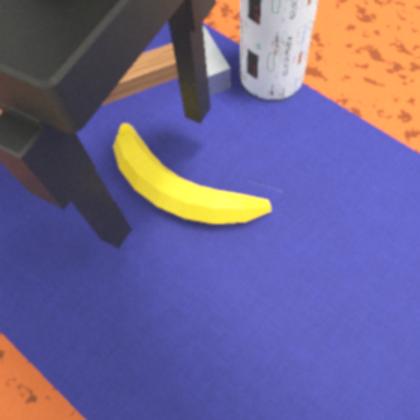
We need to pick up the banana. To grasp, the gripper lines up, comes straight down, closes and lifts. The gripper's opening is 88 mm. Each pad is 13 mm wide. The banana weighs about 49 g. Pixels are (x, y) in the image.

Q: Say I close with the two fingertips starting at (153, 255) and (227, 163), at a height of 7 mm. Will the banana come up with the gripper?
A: Yes.
